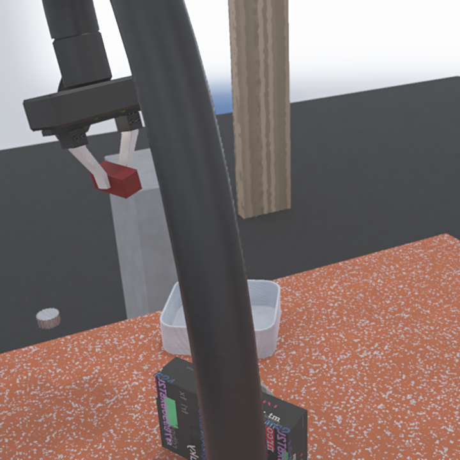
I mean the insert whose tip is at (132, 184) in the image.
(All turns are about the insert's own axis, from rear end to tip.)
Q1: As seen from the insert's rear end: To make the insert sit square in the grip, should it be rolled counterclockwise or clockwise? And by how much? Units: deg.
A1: counterclockwise, 10.0°
